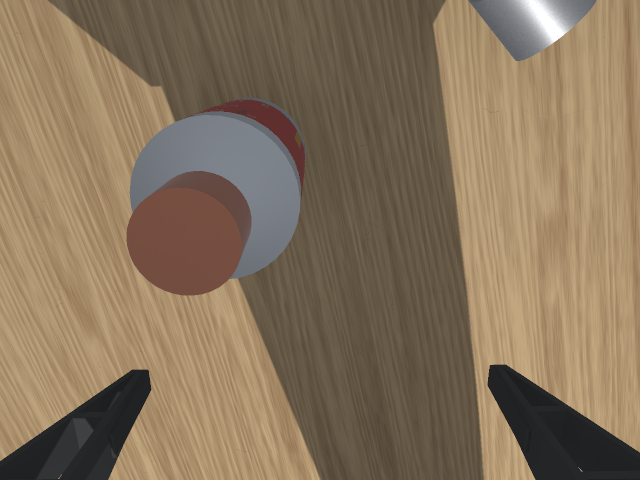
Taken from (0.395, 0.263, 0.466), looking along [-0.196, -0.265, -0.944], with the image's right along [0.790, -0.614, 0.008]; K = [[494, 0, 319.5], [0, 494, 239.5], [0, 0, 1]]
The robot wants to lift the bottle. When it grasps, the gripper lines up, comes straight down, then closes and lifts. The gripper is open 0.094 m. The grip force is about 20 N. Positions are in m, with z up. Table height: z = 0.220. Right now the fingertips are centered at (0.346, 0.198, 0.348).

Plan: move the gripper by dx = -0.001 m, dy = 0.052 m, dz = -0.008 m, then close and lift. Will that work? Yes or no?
Yes

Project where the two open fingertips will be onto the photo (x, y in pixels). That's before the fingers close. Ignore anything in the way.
(17, 232) and (370, 227)

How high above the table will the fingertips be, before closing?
0.120 m
